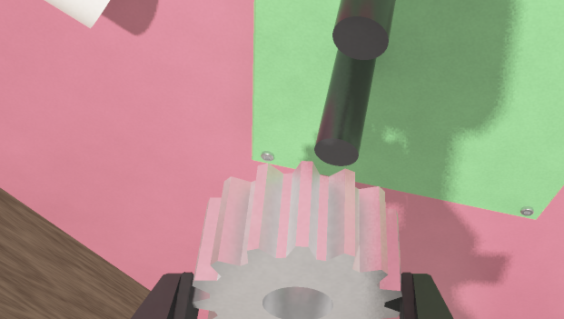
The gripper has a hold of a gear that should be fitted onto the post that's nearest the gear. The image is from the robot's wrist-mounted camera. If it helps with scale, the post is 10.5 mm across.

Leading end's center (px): (302, 224)
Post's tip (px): (360, 39)
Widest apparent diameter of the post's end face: 57 px
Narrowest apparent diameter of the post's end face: 43 px
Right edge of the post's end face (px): (387, 45)
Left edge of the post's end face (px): (332, 32)
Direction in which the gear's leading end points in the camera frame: [-0.01, -0.79, 0.62]
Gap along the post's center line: 35.0 mm
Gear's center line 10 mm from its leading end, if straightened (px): (290, 278)
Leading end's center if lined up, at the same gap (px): (327, 196)
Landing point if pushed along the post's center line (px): (337, 73)
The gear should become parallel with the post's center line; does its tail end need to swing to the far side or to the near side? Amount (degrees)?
7 deg to the far side
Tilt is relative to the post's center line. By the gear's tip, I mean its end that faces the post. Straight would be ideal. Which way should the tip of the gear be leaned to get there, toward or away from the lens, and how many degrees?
Toward the lens, 7°
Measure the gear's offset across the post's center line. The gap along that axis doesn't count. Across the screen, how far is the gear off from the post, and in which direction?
2.9 mm to the left
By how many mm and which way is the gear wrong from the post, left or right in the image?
2.9 mm left
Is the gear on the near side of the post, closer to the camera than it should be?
No
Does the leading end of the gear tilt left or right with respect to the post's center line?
Left
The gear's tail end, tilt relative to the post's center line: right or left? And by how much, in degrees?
8 deg right
